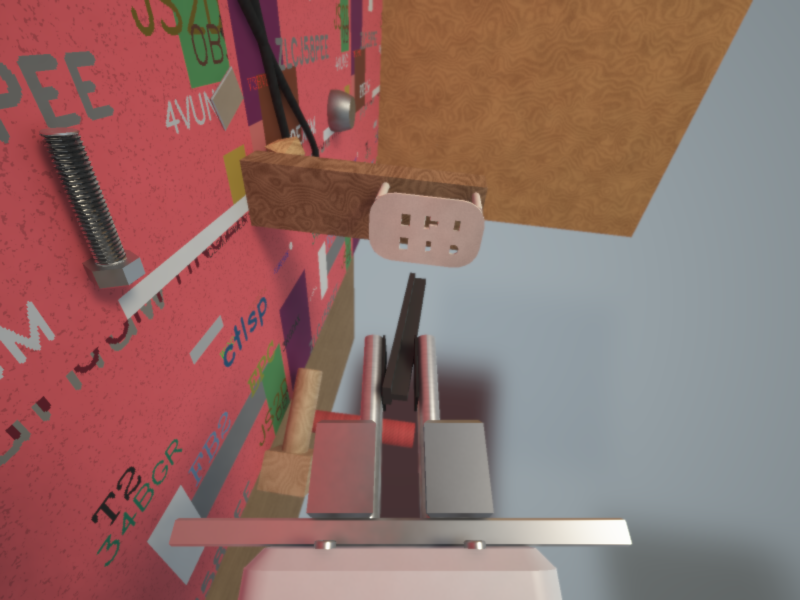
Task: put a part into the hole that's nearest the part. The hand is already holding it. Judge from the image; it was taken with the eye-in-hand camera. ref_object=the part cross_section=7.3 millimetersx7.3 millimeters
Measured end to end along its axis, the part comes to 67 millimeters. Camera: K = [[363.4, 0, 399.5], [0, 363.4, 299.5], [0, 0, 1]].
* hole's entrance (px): (431, 223)
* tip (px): (417, 280)
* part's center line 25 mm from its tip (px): (411, 313)
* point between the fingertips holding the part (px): (400, 344)
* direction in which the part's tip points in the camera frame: [0.14, -0.55, 0.82]
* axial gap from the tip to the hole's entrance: 6.6 cm
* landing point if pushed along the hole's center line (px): (426, 219)
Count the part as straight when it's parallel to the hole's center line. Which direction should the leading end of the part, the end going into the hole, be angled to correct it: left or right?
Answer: left
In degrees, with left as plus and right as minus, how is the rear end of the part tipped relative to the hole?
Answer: +2°
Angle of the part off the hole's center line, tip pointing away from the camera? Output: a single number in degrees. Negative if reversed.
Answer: +2
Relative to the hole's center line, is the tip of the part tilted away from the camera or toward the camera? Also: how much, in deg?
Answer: away, 2 degrees
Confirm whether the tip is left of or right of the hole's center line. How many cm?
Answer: left, 0.3 cm
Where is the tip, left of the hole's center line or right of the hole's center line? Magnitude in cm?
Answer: left, 0.3 cm
